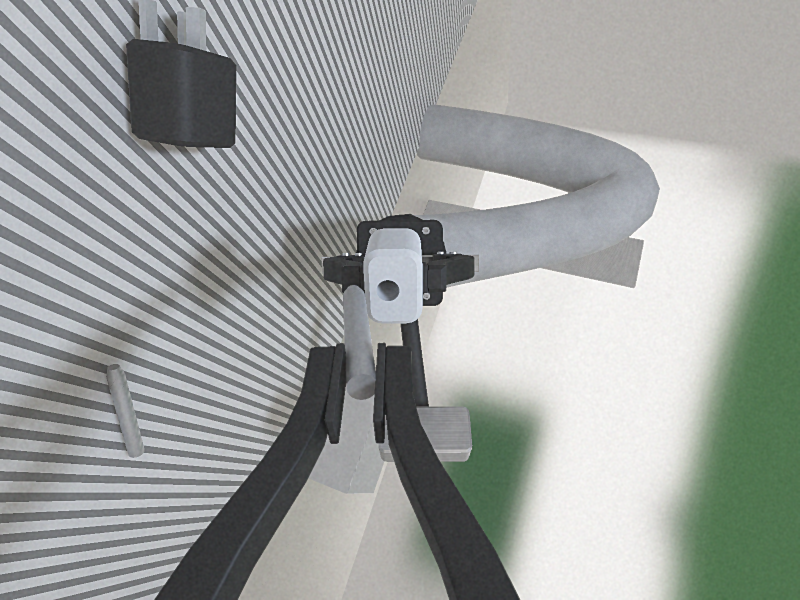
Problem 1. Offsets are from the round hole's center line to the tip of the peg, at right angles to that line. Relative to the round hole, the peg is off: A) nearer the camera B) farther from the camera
B

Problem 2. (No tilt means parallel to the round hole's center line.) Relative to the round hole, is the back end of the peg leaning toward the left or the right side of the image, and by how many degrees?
Toward the right side, 8 degrees

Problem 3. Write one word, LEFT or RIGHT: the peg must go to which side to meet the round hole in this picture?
RIGHT
